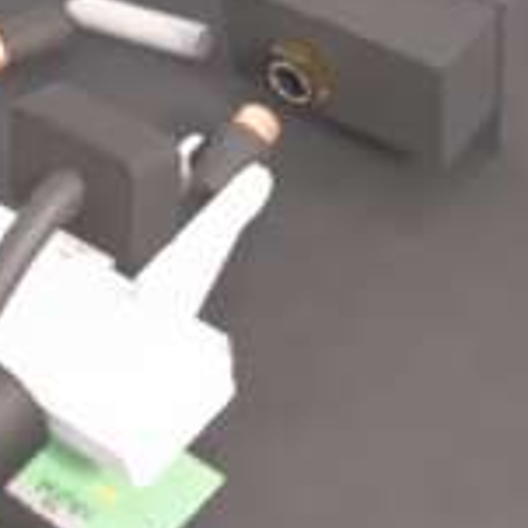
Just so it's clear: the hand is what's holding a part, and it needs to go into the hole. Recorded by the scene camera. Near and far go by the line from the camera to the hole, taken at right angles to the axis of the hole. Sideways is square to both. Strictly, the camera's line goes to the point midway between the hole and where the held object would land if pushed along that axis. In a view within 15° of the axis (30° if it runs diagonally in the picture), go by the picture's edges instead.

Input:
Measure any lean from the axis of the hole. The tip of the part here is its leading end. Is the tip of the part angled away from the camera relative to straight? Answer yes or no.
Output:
yes
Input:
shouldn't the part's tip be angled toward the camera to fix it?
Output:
yes
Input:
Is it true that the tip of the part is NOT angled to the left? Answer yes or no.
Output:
no
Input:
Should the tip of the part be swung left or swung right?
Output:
It should be swung right.
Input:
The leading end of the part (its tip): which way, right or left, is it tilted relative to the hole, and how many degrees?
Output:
Left, 7°
